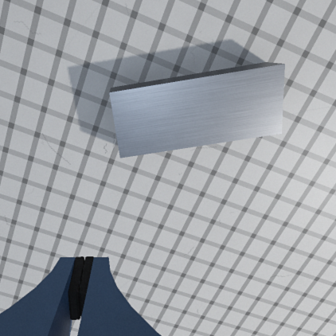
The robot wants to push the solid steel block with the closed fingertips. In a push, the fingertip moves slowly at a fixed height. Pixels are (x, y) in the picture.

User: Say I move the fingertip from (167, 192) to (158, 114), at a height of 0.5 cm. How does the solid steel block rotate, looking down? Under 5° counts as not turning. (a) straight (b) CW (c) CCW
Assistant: b
